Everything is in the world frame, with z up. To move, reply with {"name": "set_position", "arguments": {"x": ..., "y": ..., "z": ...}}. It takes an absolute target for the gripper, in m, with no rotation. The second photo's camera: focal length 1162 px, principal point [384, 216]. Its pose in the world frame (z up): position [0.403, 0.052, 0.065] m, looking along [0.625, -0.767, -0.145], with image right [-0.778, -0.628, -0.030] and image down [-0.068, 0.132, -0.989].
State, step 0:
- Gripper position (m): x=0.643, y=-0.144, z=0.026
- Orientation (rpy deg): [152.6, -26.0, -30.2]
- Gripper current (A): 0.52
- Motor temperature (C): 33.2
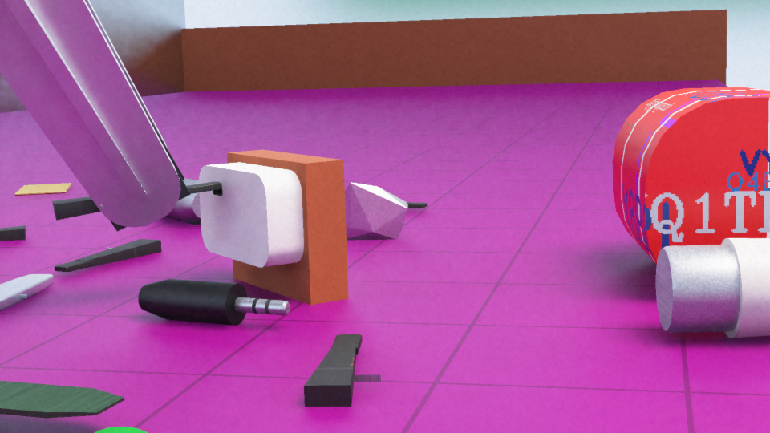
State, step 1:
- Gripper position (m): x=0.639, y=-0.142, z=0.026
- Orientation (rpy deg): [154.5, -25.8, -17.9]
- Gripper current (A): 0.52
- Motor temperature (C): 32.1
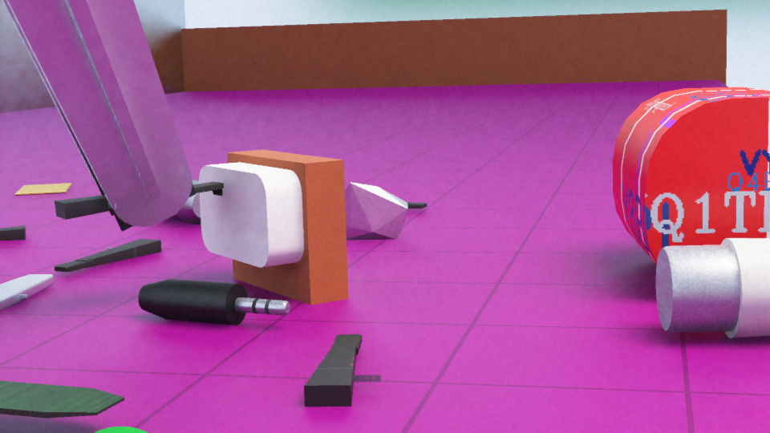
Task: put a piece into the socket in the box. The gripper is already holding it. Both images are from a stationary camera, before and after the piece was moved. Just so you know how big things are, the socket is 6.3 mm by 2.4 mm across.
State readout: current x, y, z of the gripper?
x=0.639, y=-0.142, z=0.026
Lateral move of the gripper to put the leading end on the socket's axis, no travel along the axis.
{"name": "set_position", "arguments": {"x": 0.643, "y": -0.143, "z": 0.024}}
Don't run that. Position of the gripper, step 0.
x=0.643, y=-0.144, z=0.026
